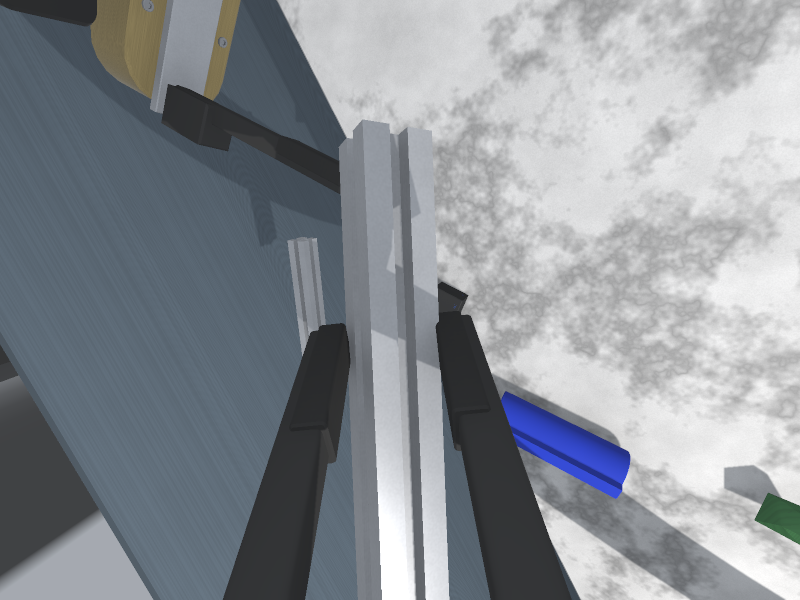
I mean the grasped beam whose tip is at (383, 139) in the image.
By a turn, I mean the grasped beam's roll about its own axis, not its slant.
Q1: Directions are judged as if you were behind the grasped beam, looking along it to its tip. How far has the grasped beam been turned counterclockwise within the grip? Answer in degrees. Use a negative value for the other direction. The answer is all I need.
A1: -28
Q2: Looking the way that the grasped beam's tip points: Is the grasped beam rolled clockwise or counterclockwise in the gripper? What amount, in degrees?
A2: Clockwise, 28 degrees
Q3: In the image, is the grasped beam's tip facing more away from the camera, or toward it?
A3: Away
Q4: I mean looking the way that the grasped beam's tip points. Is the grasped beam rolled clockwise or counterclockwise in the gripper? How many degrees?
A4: Clockwise, 28 degrees
